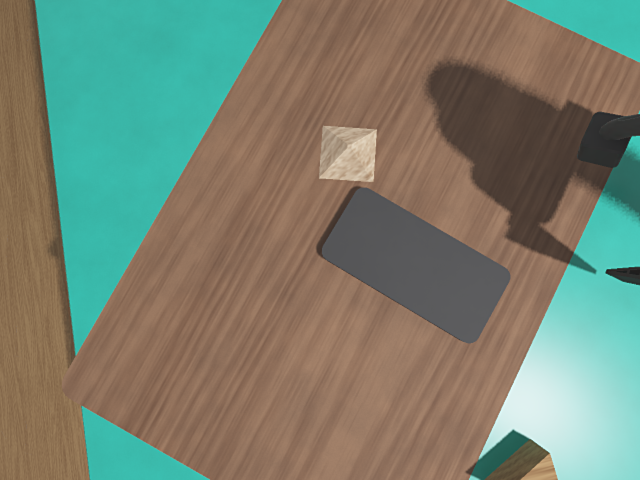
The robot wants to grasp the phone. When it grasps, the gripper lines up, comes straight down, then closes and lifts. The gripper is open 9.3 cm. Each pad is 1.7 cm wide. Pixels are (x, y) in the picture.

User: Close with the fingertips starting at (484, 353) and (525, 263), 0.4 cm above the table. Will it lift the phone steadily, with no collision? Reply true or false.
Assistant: false
